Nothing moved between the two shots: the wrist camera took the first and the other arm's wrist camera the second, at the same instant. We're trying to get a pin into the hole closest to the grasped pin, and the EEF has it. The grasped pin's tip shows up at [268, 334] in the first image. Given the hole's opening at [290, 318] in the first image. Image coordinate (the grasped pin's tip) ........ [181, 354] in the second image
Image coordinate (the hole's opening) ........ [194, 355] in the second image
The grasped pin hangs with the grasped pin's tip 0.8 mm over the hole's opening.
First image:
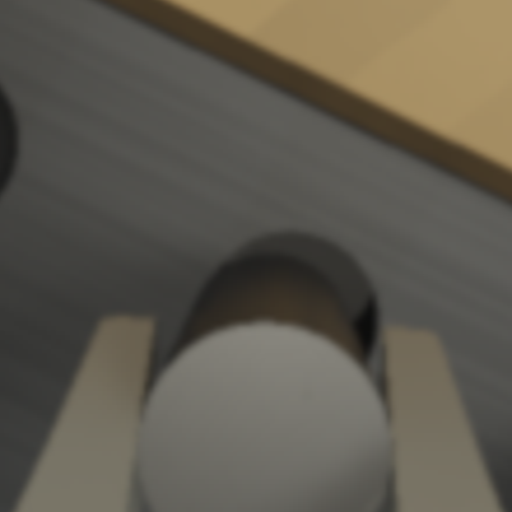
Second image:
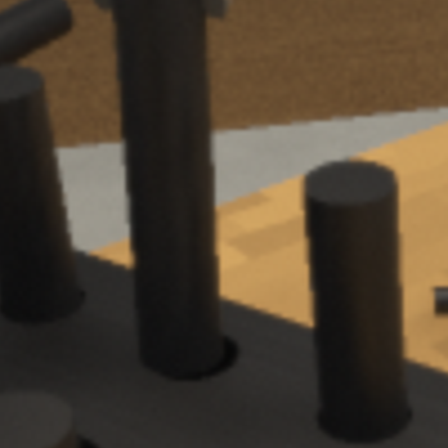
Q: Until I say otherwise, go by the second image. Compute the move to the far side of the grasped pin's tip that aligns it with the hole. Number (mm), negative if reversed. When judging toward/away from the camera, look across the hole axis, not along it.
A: 0.6
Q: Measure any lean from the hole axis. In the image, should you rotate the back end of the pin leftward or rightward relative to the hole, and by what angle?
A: Leftward, 4°
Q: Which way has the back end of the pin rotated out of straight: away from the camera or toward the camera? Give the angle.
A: Away from the camera, 4°
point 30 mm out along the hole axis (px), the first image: [276, 391]
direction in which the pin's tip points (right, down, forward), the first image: [0.04, 0.05, 1.00]
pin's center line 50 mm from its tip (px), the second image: [162, 52]
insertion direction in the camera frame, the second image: [0.02, 0.82, 0.58]
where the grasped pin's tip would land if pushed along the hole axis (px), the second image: [181, 359]
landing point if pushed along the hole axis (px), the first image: [269, 332]
